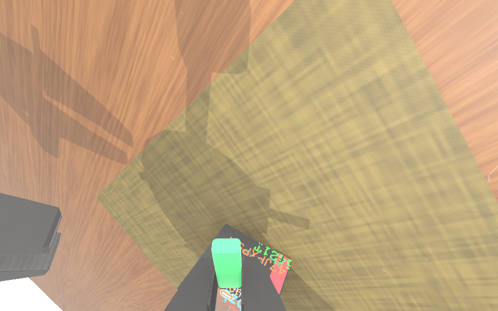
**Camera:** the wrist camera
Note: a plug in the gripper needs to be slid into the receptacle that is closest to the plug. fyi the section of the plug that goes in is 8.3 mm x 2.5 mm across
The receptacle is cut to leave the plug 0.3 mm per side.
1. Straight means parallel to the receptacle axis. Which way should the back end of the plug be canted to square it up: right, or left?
It should be canted right.
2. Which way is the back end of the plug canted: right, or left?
It's canted left.
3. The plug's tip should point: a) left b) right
a
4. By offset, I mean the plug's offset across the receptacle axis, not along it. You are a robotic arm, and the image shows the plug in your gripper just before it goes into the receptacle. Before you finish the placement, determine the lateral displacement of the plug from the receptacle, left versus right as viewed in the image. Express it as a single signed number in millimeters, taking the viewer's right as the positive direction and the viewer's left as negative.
+1 mm
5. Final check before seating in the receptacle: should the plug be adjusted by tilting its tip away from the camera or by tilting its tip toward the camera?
It should be adjusted by tilting its tip 6.0° toward the camera.
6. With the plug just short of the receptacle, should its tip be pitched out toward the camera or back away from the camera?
Out toward the camera
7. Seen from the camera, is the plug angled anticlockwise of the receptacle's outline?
Yes
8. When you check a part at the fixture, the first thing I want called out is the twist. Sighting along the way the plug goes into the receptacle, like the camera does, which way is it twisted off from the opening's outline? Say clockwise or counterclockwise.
counterclockwise
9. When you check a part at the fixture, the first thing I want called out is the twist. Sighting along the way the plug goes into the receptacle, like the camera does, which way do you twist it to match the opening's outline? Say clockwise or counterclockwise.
clockwise
